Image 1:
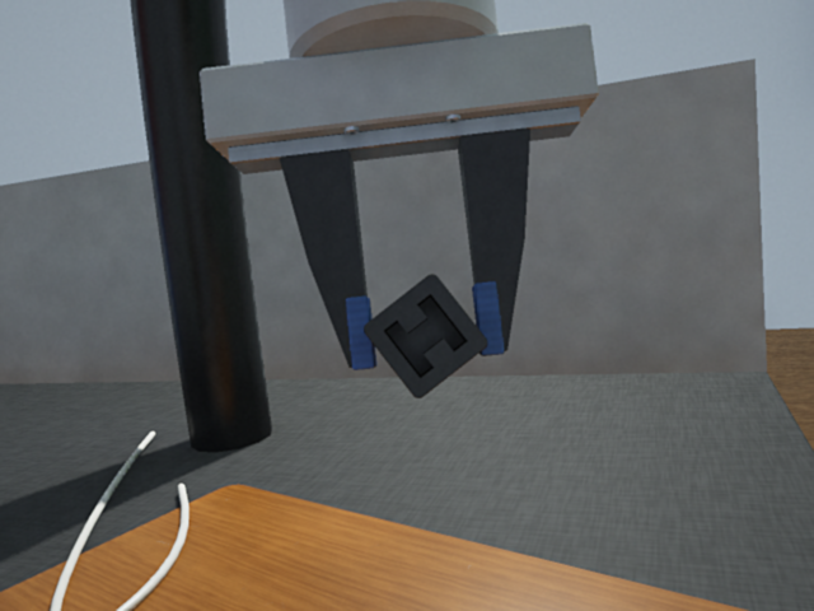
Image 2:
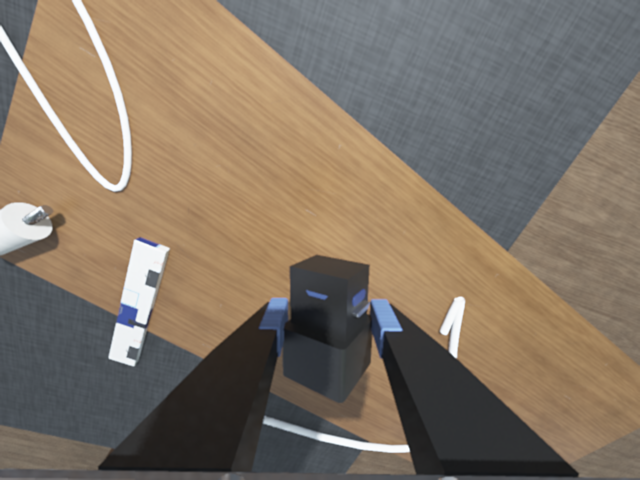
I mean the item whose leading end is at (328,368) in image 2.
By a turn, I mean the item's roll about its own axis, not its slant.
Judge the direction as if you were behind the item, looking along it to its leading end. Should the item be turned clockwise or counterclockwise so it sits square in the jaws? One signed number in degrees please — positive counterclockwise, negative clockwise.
32
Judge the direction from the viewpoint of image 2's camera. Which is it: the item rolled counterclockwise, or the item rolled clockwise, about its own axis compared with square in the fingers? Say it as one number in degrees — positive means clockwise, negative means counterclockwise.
32
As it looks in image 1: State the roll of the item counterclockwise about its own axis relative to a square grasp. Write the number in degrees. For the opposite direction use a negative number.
32
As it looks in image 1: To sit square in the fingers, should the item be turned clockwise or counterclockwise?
clockwise
